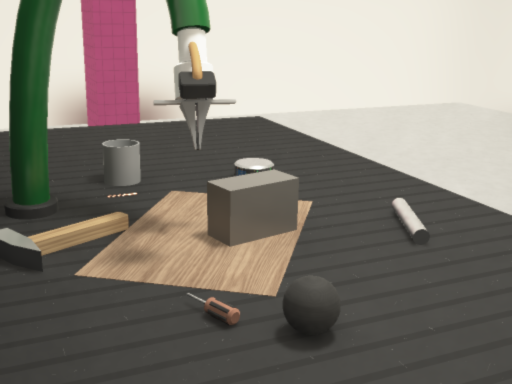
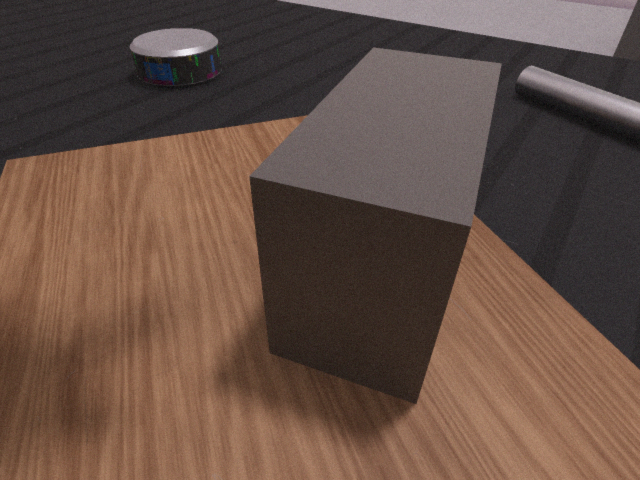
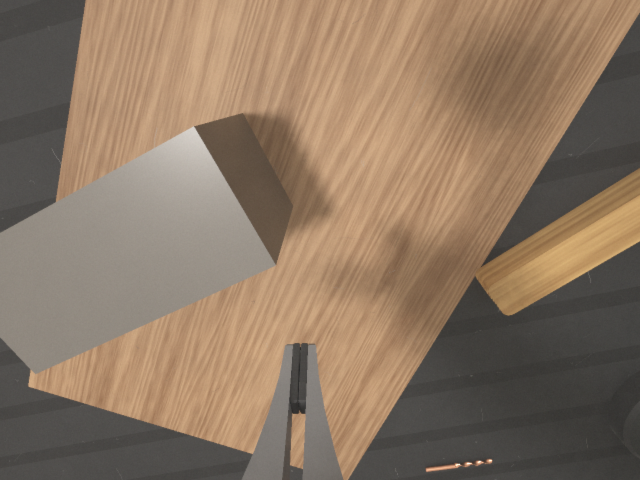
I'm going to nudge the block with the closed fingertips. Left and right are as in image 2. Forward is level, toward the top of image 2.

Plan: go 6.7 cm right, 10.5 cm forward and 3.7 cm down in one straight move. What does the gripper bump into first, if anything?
Nothing
